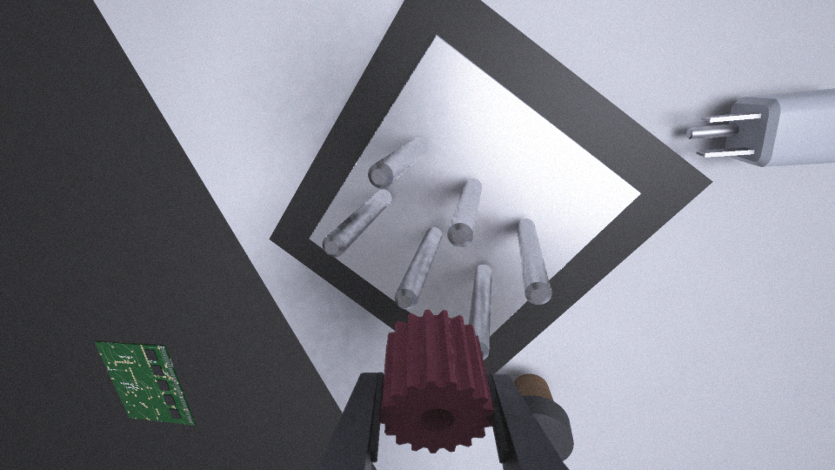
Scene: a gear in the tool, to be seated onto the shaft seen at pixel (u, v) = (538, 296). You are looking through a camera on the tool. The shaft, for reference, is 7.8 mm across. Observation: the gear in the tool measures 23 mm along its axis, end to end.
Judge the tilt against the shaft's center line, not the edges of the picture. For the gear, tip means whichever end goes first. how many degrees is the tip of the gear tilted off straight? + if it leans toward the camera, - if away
+8°

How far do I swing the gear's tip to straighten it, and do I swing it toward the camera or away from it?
8°, away from the camera

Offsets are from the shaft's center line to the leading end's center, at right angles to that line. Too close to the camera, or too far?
Too far.

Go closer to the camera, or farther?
Closer.

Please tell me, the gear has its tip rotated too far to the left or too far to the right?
Too far to the left.

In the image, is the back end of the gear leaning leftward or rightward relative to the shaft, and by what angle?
Rightward, 12°

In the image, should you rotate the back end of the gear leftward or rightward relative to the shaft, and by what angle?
Leftward, 12°

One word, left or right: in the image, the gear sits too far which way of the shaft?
left

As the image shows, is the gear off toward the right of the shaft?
No

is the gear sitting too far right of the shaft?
no
